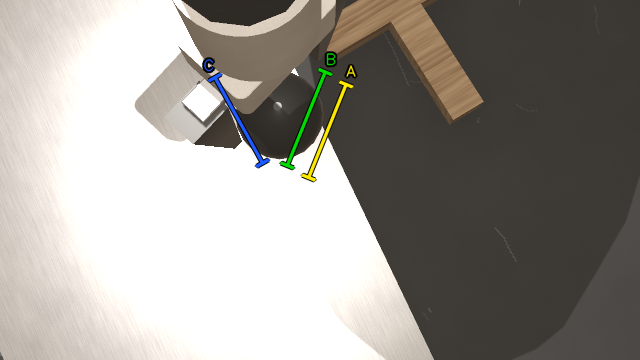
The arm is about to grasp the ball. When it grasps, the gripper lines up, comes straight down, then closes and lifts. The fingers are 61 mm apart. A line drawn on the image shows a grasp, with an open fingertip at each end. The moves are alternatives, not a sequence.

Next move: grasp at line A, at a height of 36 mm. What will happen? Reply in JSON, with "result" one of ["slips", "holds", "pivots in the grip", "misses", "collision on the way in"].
{"result": "misses"}

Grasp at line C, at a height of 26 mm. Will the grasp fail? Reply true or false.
true
